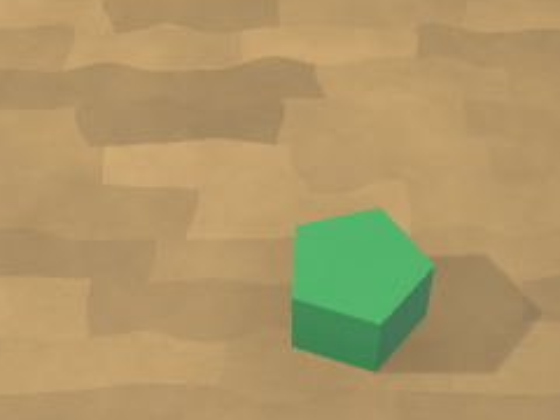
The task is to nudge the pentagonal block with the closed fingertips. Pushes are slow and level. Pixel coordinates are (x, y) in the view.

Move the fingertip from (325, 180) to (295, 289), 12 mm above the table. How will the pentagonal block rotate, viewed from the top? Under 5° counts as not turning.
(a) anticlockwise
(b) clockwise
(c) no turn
a
